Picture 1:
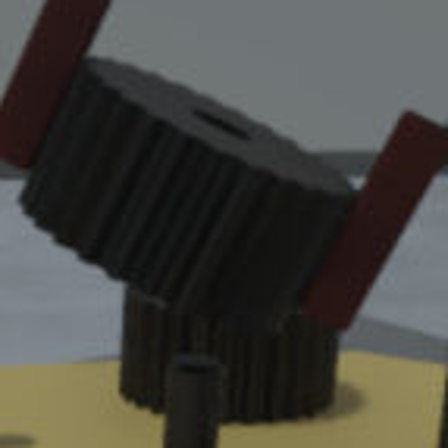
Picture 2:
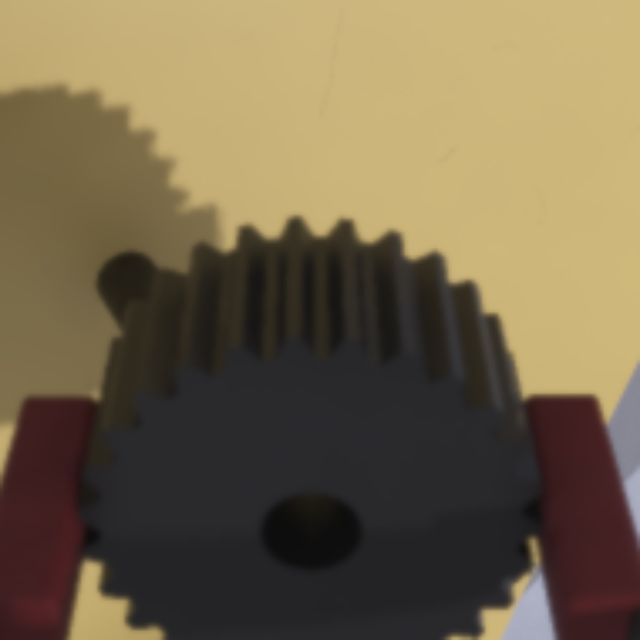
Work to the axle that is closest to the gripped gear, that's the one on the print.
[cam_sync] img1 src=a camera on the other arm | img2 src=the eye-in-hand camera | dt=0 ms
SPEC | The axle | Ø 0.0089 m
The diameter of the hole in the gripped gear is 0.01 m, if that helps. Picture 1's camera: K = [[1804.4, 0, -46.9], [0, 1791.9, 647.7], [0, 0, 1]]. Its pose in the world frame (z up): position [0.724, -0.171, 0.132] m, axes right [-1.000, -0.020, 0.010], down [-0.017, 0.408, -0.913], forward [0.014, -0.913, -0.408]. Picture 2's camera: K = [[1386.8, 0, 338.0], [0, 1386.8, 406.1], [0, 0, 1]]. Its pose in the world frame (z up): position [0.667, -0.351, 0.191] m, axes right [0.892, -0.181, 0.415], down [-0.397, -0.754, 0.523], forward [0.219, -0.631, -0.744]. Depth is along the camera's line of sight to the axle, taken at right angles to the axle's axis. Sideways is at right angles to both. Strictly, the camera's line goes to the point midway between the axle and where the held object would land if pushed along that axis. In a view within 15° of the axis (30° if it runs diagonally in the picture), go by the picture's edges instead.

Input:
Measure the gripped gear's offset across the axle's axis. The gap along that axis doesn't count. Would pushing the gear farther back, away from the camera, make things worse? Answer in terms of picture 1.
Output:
No
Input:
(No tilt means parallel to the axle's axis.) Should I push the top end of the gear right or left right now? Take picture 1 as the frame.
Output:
Left
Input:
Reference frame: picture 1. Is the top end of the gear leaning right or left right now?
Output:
Right
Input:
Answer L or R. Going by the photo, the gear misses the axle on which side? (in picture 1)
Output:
L
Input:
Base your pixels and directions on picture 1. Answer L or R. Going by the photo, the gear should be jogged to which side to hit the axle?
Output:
R
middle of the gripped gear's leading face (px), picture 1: (152, 261)
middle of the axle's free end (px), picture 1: (196, 359)
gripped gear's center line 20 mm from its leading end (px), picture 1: (213, 140)
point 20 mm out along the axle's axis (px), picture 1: (204, 234)
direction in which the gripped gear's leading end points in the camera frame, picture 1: [-0.40, 0.80, 0.44]
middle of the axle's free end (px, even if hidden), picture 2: (203, 395)
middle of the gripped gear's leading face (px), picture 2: (311, 398)
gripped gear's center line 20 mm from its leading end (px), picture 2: (311, 516)
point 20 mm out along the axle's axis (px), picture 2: (265, 488)
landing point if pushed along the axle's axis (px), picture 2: (253, 324)
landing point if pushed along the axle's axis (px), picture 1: (146, 370)
